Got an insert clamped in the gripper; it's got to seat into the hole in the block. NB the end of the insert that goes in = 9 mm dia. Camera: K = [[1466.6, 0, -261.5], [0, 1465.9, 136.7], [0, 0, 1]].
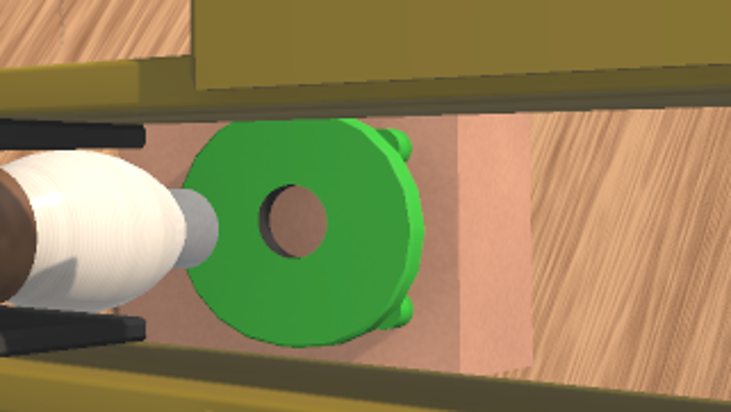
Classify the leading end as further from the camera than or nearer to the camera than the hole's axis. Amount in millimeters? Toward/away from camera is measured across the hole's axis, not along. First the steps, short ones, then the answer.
Leading end at (184, 228), hole at (291, 221)
Gap along the axis ≈ 31.8 mm
Pushed straight in, it lands at (326, 223)
Its miss has a component of 34.5 px nearer to the camera
Scale that way ≈ 7.36 px/mm
Offset = 34.5 / 7.36 = 4.7 mm
Final answer: Nearer, 4.7 mm
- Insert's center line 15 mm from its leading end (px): (104, 230)
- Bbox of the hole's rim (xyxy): [258, 184, 326, 258]
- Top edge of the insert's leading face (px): (182, 190)
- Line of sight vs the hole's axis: 29°
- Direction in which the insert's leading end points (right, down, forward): [0.76, 0.02, 0.65]
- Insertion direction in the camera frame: [0.76, 0.02, 0.65]
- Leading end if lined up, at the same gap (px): (148, 225)
